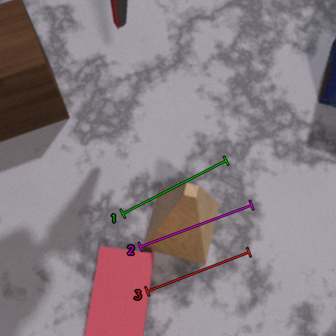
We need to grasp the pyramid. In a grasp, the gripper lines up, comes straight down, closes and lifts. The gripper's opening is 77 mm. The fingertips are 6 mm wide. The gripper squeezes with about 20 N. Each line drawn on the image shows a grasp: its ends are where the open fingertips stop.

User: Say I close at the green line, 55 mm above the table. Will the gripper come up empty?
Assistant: Yes
